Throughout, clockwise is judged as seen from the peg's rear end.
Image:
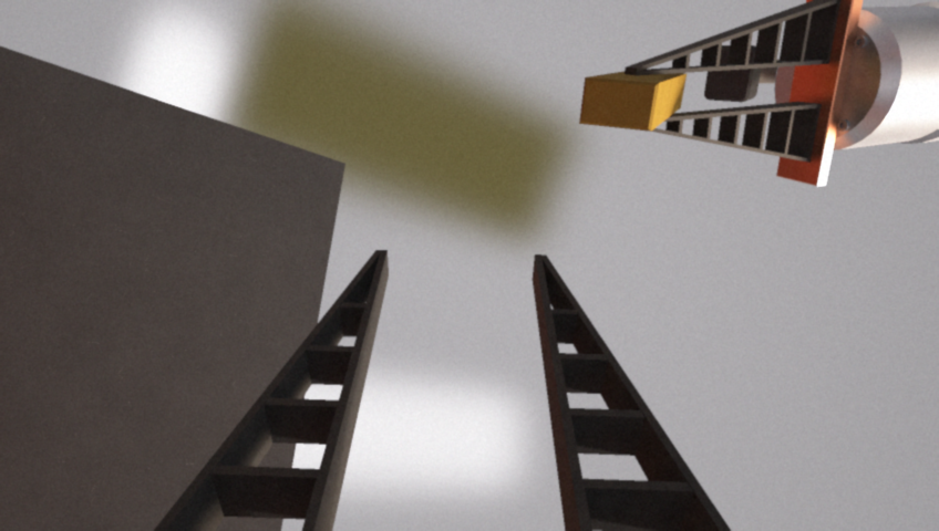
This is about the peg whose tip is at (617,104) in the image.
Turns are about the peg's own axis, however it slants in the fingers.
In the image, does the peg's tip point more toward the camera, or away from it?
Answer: toward

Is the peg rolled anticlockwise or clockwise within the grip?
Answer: anticlockwise

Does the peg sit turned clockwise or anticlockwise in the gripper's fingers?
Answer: anticlockwise
